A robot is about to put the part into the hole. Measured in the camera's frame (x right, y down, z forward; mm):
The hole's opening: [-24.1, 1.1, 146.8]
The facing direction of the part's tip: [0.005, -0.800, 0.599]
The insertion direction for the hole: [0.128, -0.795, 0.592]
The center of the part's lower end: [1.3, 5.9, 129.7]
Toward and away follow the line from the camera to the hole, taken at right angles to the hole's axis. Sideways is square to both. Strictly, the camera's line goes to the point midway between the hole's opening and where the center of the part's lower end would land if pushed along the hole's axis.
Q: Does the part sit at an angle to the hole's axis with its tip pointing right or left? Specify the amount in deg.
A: Left, 7°

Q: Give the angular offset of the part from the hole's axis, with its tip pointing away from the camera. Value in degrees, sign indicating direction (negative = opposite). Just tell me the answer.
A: 1

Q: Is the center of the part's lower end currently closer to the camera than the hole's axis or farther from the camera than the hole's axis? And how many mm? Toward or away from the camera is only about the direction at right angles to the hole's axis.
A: Closer, 15.7 mm

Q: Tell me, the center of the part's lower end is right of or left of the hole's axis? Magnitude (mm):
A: Right, 24.6 mm
